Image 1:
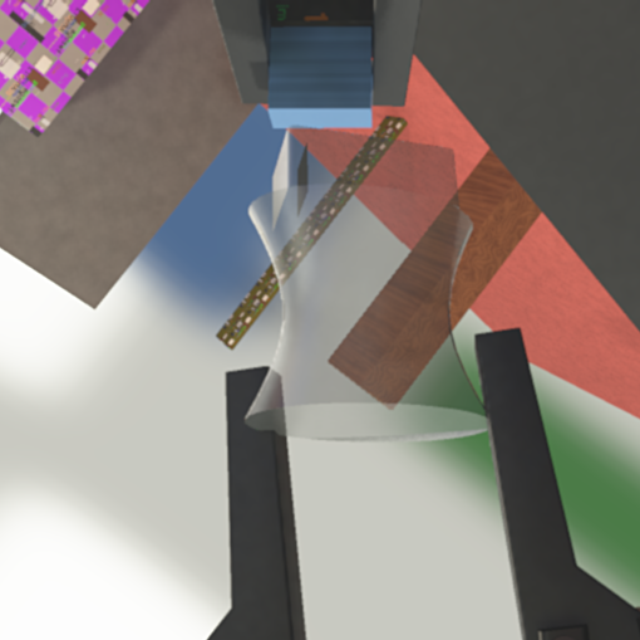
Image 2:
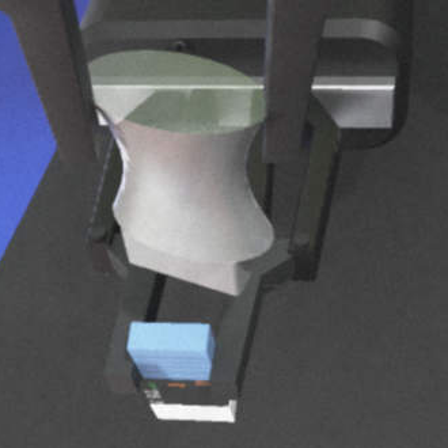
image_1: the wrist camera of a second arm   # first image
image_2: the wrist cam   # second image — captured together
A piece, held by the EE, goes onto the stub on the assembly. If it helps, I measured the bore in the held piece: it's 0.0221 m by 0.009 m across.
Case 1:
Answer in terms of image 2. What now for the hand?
Tilt the piece's back end 6° left and 6° towards the camera, pivoting on its leading end. Turn it 18° counterclockwise, as seen from its back end. Move the piece 14.1 mm left and 9.0 mm towards the camera. Then slide it straight on.

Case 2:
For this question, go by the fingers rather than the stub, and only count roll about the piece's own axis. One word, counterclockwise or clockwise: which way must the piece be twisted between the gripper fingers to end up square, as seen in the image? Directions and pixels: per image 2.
counterclockwise

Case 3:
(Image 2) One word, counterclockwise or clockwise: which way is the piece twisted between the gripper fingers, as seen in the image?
clockwise
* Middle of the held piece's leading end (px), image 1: [361, 163]
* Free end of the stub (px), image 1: [320, 118]
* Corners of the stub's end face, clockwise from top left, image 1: [267, 108], [370, 108], [371, 127], [273, 128]
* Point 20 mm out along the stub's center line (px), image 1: [318, 209]
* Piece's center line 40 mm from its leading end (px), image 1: [370, 370]
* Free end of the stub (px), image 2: [168, 336]
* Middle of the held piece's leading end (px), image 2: [197, 255]
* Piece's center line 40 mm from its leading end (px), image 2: [177, 126]
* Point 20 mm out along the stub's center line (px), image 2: [151, 298]
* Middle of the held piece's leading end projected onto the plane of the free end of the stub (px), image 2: [208, 290]
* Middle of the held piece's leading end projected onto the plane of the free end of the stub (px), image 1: [362, 79]

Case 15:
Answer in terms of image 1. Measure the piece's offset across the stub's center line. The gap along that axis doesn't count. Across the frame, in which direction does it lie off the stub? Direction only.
right

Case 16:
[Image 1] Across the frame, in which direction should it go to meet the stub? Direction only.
left

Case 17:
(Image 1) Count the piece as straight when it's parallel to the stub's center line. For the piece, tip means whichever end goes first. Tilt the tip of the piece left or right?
Right

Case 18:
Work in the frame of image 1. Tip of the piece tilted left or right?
Left
